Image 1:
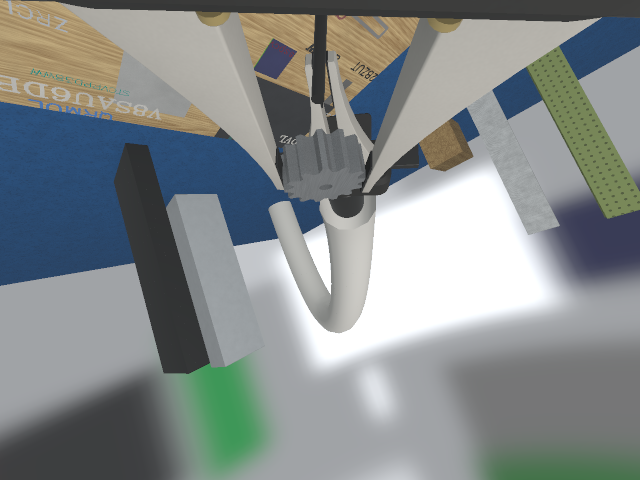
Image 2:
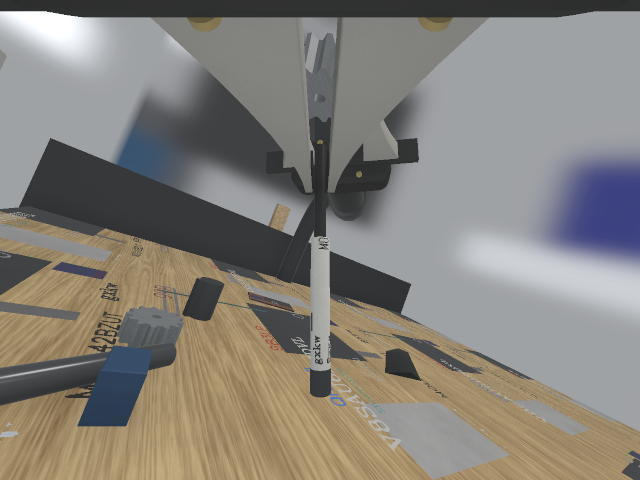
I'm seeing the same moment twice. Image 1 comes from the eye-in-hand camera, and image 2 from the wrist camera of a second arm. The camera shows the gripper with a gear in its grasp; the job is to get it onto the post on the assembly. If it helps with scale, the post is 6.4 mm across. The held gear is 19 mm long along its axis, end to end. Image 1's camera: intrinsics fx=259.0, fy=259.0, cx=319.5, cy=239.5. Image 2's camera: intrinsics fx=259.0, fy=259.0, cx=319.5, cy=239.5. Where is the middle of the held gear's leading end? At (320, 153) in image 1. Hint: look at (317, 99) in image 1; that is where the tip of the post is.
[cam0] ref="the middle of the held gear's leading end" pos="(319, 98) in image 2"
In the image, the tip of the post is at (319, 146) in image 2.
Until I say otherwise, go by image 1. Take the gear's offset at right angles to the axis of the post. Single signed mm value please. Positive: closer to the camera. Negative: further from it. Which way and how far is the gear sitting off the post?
-13.1
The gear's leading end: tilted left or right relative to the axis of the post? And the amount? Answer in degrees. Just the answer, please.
left, 10 degrees
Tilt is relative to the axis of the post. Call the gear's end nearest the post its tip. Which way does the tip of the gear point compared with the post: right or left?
Left
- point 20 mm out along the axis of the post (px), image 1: (316, 137)
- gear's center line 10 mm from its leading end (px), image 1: (323, 171)
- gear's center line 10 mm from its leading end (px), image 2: (322, 81)
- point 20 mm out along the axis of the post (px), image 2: (319, 115)
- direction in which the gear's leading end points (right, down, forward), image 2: [-0.17, 0.98, -0.14]
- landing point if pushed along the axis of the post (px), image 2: (319, 132)
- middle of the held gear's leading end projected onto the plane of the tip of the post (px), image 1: (321, 117)
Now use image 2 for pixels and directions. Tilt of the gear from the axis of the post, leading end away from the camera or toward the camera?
away
